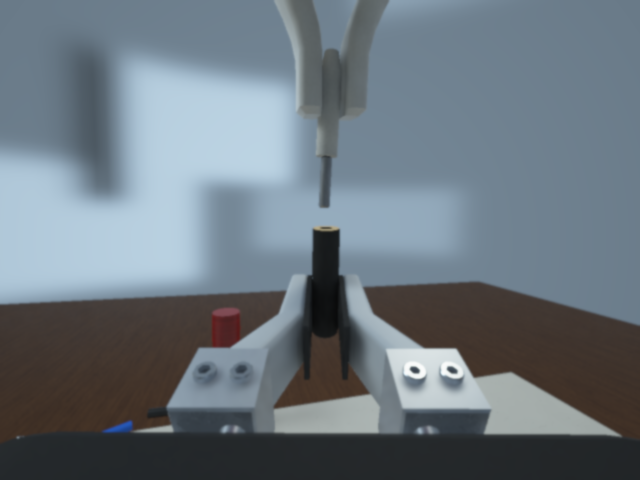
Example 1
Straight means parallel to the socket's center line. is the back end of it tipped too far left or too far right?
right
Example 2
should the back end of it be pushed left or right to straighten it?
left
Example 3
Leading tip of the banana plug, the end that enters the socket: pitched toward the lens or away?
Toward the lens
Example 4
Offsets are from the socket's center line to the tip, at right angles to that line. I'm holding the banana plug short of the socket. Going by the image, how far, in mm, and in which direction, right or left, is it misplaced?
0.9 mm, left
